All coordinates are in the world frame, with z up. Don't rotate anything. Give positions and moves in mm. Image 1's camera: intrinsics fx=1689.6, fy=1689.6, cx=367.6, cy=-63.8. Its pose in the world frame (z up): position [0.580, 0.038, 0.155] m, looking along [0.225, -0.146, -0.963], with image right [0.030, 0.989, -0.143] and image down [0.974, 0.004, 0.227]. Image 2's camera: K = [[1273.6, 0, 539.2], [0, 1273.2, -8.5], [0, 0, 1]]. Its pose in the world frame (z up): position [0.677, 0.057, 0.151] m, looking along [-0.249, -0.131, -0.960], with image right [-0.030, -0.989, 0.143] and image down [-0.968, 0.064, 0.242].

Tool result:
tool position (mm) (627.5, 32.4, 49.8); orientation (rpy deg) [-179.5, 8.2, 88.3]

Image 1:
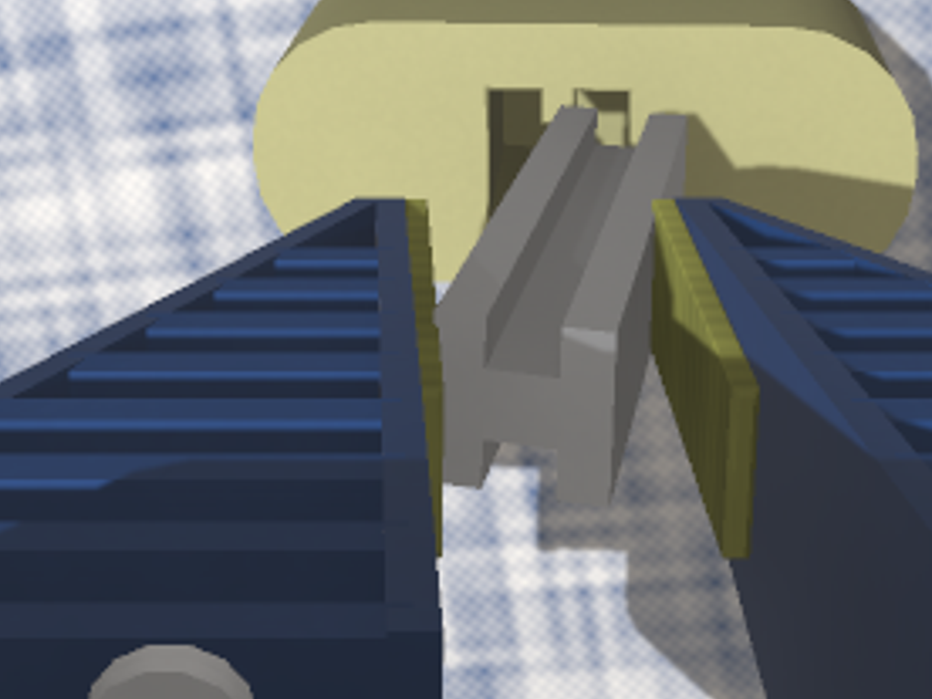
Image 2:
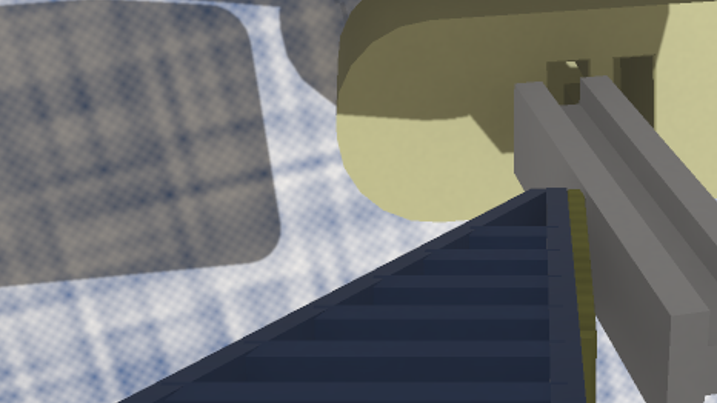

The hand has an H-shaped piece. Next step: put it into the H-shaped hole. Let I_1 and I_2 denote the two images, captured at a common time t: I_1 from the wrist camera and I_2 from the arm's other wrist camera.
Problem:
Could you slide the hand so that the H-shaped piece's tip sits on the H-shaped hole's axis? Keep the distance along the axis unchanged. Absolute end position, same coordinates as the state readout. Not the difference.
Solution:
(627.5, 27.3, 49.8)

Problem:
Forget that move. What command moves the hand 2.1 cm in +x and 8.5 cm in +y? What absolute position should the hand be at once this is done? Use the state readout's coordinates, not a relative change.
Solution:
(648.5, 117.4, 49.8)
